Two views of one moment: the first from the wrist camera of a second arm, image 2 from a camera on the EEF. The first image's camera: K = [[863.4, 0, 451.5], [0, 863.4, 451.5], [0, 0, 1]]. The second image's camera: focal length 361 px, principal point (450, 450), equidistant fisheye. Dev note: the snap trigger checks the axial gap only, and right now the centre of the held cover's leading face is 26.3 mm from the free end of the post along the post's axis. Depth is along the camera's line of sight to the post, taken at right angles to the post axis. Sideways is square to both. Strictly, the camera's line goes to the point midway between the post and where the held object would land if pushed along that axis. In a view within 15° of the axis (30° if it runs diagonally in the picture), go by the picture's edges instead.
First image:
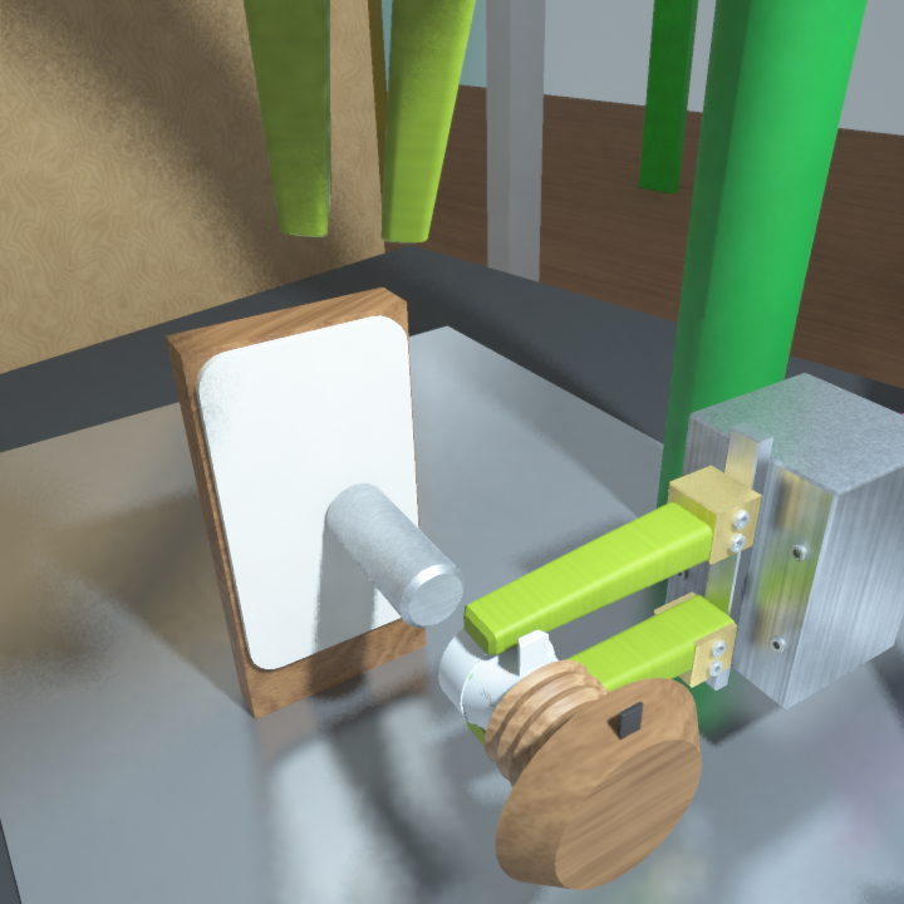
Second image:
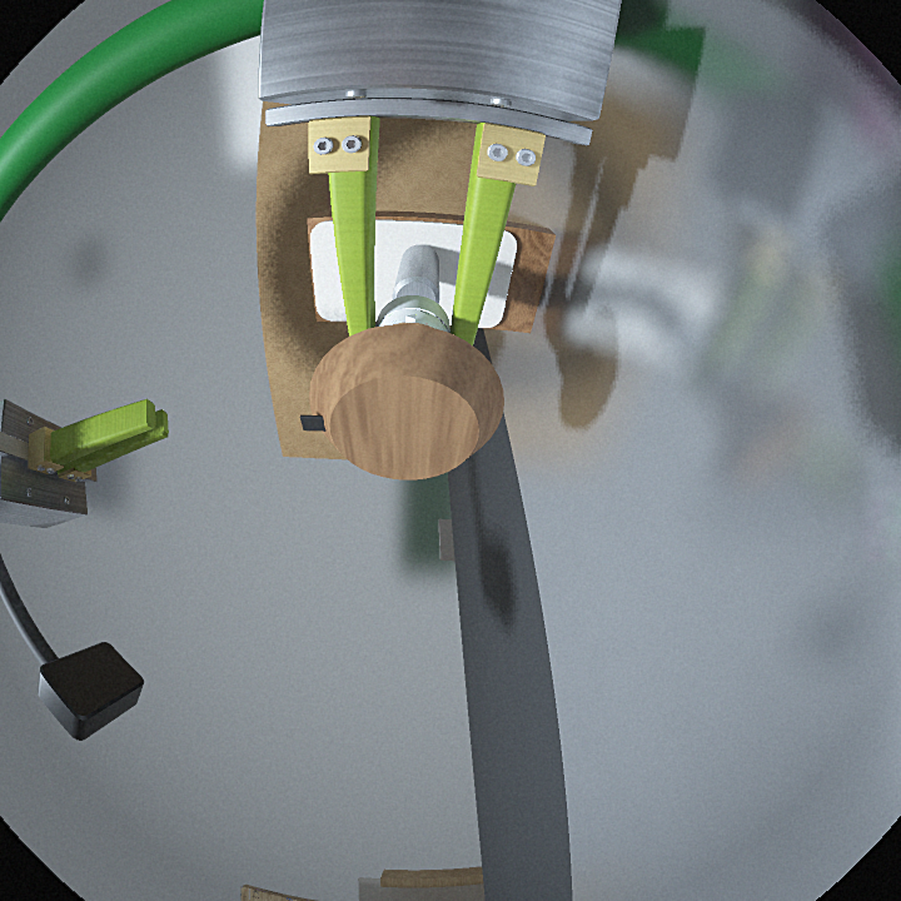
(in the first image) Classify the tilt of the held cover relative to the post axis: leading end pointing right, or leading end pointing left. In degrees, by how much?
0 deg

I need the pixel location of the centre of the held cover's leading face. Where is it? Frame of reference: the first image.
(485, 654)

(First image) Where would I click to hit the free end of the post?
(436, 600)

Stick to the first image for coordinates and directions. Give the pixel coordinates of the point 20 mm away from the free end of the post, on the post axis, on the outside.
(472, 640)

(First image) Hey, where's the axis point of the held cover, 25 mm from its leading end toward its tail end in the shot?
(539, 715)

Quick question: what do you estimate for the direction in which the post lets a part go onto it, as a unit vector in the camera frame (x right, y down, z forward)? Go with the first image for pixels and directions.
[-0.51, -0.43, 0.75]

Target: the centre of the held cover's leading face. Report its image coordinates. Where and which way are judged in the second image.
(412, 327)

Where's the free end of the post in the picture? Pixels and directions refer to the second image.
(415, 299)

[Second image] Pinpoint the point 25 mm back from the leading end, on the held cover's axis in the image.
(409, 363)

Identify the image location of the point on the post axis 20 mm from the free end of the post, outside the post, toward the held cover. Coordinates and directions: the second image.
(413, 320)

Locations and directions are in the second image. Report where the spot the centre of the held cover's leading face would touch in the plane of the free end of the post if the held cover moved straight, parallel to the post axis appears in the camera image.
(415, 299)

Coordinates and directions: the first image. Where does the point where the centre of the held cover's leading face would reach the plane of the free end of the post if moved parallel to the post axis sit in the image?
(436, 600)
